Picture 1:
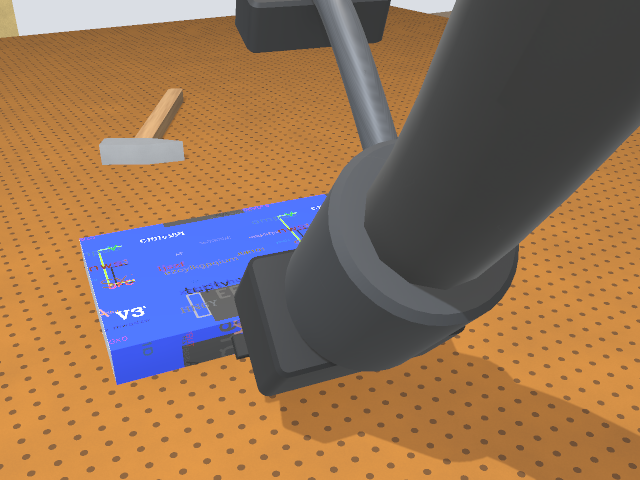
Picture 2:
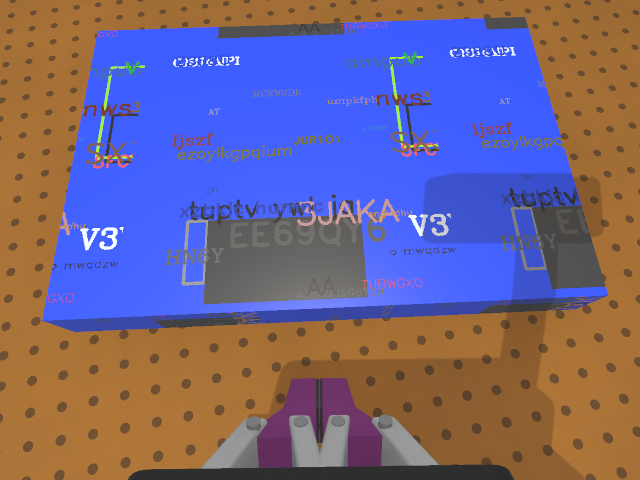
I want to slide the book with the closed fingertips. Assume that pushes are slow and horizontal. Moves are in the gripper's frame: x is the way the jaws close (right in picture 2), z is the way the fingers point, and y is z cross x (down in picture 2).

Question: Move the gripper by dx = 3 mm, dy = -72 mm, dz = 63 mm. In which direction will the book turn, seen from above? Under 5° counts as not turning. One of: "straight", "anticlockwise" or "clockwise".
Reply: straight

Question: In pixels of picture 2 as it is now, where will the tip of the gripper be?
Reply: (322, 175)

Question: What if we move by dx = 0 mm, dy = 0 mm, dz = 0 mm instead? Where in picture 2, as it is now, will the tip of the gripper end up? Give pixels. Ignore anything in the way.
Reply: (319, 395)

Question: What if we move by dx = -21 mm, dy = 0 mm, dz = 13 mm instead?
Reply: (268, 374)

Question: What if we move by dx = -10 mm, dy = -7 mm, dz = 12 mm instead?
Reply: (293, 360)

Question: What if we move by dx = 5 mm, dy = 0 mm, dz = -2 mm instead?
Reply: (331, 398)
